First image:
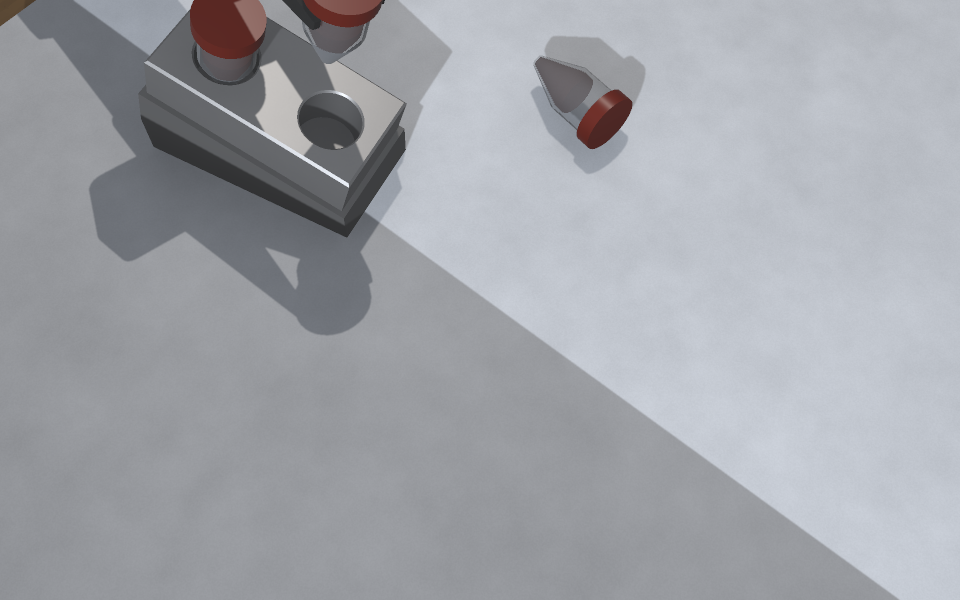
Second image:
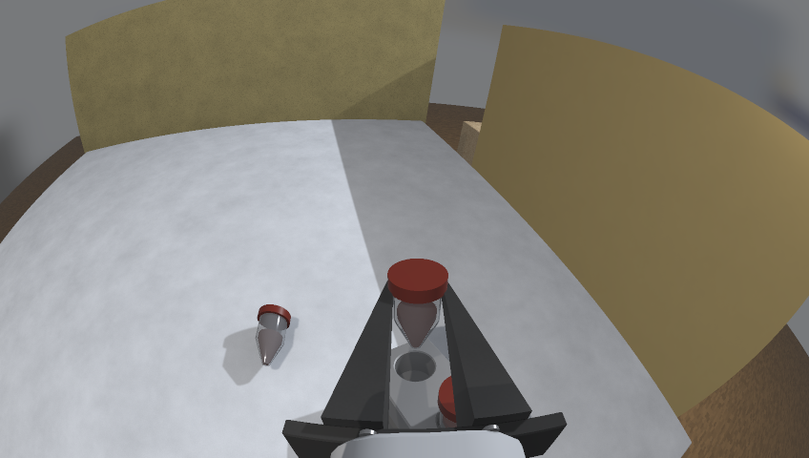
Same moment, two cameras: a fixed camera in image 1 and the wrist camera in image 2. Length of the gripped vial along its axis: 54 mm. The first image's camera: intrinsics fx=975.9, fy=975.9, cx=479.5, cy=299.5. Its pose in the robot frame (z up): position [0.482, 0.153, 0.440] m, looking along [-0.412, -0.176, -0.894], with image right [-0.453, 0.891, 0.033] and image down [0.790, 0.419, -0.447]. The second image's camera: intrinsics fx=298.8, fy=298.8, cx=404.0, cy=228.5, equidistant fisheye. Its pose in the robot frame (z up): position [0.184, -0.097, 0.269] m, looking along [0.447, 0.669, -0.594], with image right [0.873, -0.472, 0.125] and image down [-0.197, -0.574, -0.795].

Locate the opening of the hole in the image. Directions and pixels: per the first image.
(331, 119)

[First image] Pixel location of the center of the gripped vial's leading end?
(327, 57)

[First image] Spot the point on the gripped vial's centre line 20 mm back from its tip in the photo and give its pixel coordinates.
(333, 30)

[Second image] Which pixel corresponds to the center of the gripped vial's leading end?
(415, 345)

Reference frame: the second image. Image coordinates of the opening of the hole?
(414, 365)

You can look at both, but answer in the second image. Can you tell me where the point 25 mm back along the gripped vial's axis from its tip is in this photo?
(416, 315)

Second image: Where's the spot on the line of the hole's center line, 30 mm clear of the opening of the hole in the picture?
(415, 337)

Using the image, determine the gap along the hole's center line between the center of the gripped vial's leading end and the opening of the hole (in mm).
34.3

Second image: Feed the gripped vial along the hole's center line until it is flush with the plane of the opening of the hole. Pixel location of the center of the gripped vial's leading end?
(414, 378)

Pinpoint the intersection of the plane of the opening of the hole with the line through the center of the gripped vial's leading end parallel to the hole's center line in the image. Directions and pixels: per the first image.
(319, 98)

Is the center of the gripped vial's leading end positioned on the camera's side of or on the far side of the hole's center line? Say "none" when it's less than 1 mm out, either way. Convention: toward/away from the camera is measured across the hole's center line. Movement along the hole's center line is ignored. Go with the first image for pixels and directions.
Far side

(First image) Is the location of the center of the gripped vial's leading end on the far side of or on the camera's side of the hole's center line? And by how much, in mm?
9.5 mm to the far side
